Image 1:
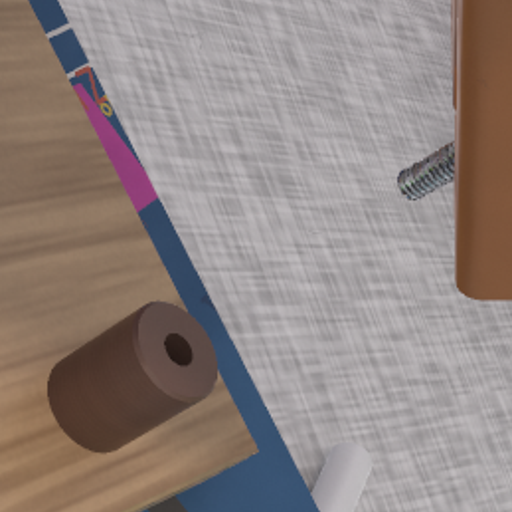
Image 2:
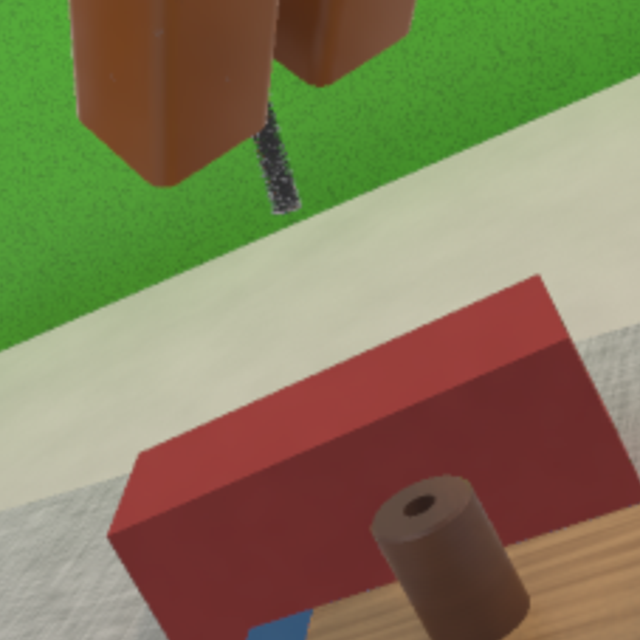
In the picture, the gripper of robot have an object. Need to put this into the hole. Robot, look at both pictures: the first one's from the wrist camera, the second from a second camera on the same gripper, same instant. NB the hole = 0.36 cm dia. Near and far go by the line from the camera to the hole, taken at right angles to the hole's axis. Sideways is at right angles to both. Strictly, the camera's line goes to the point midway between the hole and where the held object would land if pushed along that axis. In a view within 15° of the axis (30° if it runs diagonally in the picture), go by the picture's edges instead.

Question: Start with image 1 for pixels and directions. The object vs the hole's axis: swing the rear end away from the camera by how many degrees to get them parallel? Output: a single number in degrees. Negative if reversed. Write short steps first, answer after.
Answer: If it were straight, the object would be seen about 61° from end-on
It's seen about 49° from end-on
Its rear end leans 61 - 49 = 12° towards the camera, so its tip points away from the camera
Final answer: +12
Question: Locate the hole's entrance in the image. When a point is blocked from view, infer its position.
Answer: (178, 349)
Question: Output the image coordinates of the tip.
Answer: (409, 185)
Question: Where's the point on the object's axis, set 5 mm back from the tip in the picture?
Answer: (449, 163)
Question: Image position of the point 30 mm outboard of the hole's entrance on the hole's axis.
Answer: (401, 211)
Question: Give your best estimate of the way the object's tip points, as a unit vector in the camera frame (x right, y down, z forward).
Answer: [-0.67, 0.27, 0.69]
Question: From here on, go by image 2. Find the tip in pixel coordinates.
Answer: (287, 210)
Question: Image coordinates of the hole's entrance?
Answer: (419, 505)
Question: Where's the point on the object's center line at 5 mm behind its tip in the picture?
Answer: (273, 159)
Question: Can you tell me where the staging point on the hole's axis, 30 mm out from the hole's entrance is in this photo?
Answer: (280, 249)
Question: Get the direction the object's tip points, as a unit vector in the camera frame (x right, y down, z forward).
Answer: [0.29, 0.94, 0.20]
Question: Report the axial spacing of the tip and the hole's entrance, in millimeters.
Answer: 33.4 mm
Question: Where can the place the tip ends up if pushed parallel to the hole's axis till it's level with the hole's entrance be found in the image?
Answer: (444, 502)
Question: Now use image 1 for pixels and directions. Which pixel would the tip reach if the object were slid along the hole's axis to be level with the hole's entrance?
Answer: (155, 345)
